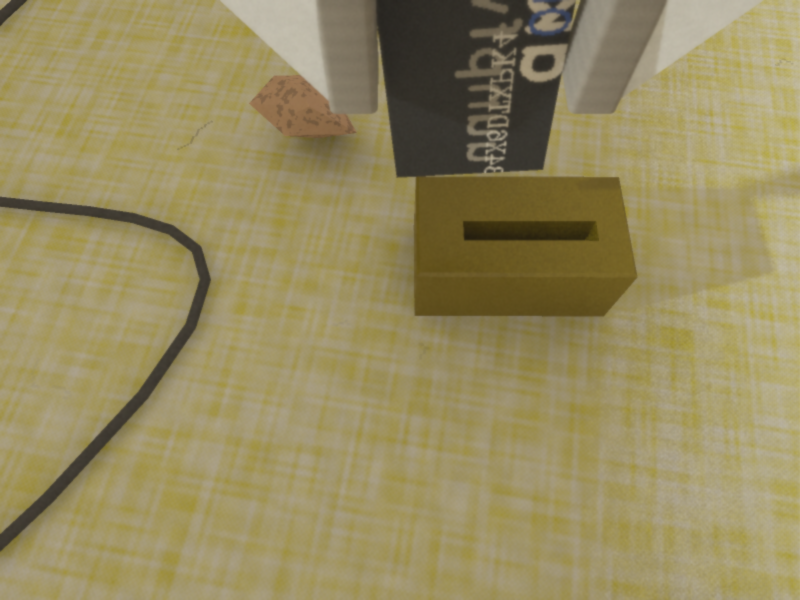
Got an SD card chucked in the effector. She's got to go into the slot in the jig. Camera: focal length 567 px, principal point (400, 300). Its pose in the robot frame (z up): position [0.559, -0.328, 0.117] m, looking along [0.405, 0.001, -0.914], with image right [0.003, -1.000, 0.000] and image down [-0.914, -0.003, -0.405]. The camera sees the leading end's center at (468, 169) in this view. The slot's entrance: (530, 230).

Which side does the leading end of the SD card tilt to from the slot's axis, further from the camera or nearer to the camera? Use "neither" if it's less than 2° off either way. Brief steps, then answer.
Leading end at (468, 169)
20 mm back along its center line: (472, 67)
If it were straight, that would be at (485, 77)
The difference has a component of 8.6 px further from the camera
At about 5.64 px/mm, that's 8.6 / 5.64 = 1.5 mm
Its tail end leans asin(1.5 / 20) = 4° that way, so its leading end points nearer to the camera
Final answer: Nearer
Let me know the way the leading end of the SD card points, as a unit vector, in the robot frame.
[-0.11, -0.08, -0.99]
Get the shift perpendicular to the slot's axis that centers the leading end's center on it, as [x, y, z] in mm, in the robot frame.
[-0.2, -14.2, 0.0]
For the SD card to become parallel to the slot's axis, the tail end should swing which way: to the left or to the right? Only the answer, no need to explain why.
Right
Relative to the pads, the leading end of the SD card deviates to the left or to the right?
Right
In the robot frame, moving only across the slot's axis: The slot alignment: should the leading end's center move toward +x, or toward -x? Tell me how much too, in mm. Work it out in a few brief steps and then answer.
Move to the right ≈ 13.6 mm, along [-0.30, -0.95, 0.00]
Move further from the camera ≈ 4.1 mm, along [0.95, -0.30, 0.00]
x: 13.6 × -0.3 + 4.1 × 0.95 = -0.2 mm
Final answer: -x, 0.2 mm
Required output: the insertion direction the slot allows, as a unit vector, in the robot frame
[0.00, 0.00, -1.00]
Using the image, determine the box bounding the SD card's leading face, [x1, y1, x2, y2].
[396, 161, 542, 178]
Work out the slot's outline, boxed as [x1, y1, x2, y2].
[462, 220, 599, 240]
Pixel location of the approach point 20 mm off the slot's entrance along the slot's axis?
(556, 167)
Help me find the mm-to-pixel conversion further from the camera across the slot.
4.3
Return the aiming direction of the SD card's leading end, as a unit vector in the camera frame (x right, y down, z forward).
[0.08, 0.50, 0.86]
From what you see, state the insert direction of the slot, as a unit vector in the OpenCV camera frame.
[0.00, 0.41, 0.91]
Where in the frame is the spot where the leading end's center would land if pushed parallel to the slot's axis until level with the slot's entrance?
(458, 229)
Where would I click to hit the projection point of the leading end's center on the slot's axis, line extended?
(554, 171)
